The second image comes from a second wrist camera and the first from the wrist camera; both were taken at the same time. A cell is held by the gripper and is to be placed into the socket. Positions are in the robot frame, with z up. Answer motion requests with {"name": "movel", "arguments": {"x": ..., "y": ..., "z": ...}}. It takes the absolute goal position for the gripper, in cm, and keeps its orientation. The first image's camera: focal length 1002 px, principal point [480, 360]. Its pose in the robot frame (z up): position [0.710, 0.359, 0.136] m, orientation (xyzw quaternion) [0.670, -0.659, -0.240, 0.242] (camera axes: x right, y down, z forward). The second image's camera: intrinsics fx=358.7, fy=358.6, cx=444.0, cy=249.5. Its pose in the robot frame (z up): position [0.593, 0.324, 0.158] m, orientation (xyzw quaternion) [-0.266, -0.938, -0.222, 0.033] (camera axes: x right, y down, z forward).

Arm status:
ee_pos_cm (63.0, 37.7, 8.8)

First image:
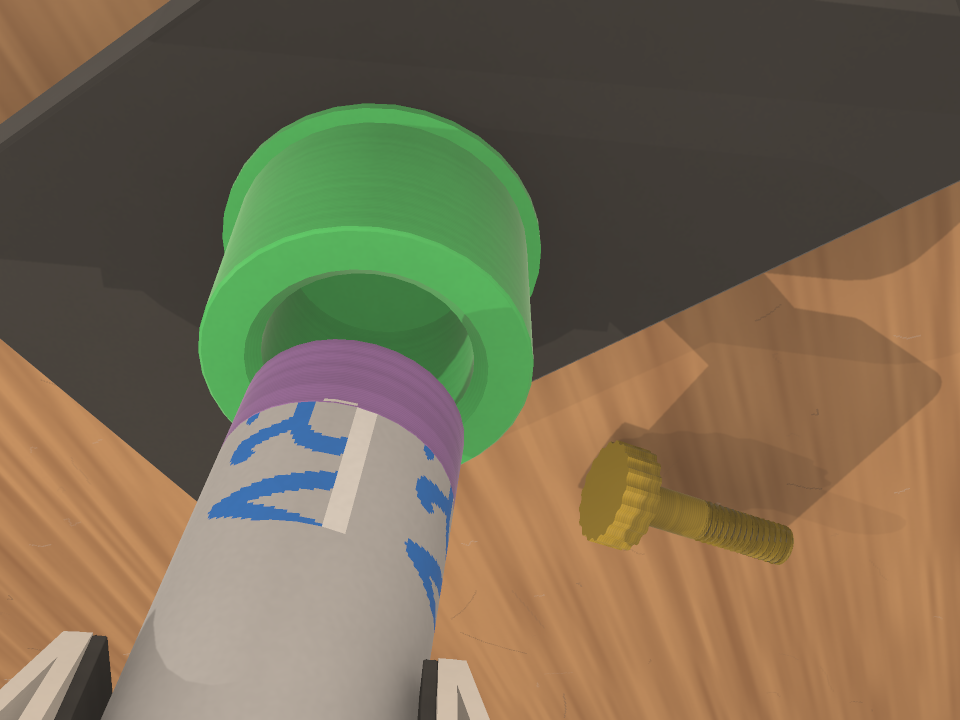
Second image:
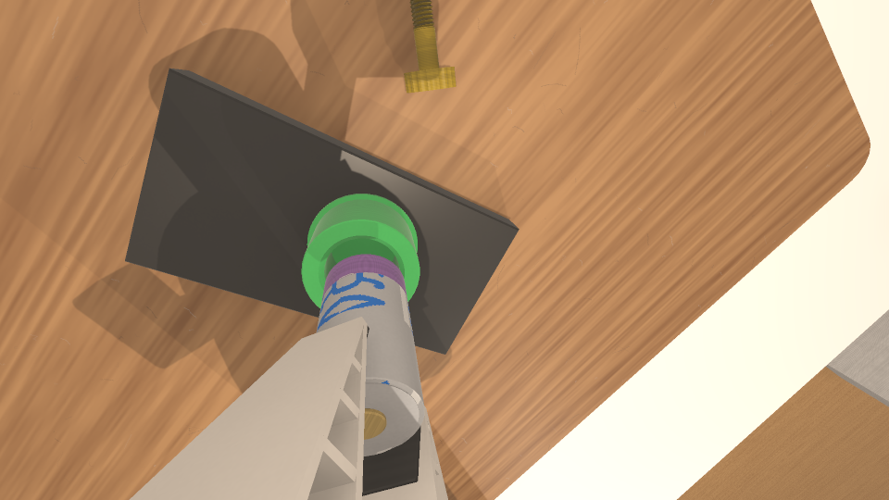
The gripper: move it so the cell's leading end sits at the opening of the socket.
{"name": "movel", "arguments": {"x": 63.1, "y": 37.6, "z": 7.9}}
